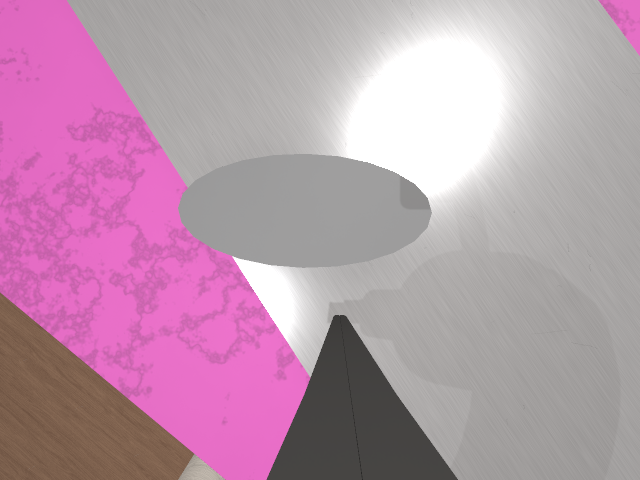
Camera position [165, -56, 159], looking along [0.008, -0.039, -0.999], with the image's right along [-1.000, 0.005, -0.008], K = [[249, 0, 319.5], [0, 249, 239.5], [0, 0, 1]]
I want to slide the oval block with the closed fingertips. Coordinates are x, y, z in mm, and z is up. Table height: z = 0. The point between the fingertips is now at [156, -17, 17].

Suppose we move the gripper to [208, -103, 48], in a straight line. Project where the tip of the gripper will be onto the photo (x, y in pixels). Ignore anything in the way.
[226, 145]

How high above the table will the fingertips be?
48 mm

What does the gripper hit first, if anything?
The oval block

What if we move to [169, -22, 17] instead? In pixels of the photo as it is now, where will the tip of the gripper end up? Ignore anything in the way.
[315, 309]

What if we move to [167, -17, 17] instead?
[319, 318]

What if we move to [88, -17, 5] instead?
[449, 312]

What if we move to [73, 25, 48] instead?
[538, 438]

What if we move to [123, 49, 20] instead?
[401, 443]

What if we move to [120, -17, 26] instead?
[409, 323]
